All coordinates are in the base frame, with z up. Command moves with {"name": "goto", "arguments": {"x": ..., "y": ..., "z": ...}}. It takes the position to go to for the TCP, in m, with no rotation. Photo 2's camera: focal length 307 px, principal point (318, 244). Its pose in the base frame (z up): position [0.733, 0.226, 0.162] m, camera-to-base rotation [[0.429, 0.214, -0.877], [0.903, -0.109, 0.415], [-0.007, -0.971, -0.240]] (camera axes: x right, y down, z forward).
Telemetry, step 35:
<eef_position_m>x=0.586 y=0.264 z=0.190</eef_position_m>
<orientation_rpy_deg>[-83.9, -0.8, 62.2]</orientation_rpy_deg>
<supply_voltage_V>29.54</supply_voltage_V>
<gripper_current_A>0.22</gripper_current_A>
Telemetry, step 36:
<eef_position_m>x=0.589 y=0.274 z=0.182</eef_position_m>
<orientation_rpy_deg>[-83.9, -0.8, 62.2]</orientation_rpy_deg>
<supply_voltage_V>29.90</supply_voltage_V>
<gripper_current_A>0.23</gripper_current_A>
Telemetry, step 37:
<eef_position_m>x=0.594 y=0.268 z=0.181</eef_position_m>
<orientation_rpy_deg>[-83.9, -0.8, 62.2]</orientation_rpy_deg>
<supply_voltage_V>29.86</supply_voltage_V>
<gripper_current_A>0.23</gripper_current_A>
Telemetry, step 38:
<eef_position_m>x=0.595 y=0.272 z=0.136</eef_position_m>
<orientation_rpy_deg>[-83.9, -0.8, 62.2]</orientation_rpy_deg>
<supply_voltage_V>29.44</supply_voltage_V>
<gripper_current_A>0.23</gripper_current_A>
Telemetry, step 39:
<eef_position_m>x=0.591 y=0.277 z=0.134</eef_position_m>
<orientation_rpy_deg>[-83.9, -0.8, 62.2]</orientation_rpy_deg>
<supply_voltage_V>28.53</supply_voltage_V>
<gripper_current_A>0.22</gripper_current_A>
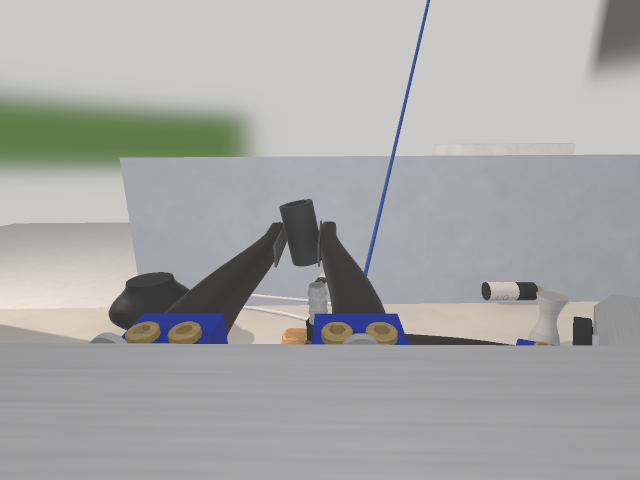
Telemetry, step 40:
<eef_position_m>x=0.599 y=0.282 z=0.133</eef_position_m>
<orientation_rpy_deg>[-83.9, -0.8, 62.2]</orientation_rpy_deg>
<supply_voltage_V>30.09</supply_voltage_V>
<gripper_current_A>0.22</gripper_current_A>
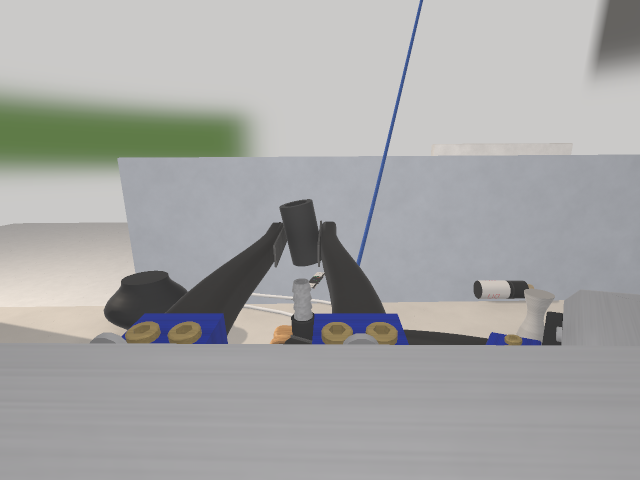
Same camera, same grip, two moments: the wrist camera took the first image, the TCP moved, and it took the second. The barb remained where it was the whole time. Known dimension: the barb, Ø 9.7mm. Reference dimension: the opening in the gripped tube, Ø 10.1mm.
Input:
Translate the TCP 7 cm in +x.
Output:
{"name": "goto", "arguments": {"x": 0.669, "y": 0.282, "z": 0.133}}
